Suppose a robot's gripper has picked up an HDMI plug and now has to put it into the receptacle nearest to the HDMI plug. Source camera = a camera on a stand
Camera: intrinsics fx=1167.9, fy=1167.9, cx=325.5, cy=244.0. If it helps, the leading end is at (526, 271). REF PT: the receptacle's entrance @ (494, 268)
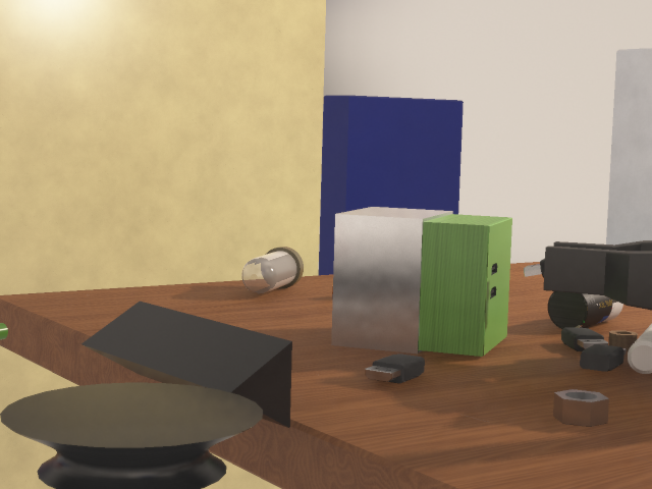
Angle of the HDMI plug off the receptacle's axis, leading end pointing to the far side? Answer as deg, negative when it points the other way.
+1
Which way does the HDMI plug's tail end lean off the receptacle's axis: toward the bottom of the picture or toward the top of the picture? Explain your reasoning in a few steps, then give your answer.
Leading end at (526, 271)
10 mm back along its center line: (545, 267)
If it were straight, that would be at (545, 272)
The difference has a component of 4.6 px toward the top of the picture
At about 1.96 px/mm, that's 4.6 / 1.96 = 2.3 mm
Its tail end leans asin(2.3 / 10) = 13° that way, so its leading end points toward the bottom of the picture
Answer: up
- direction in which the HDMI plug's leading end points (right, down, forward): [-0.92, 0.17, 0.35]
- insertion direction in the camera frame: [-0.94, -0.06, 0.34]
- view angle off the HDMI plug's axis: 79°
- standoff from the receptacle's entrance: 16.6 mm
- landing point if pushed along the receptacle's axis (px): (494, 268)
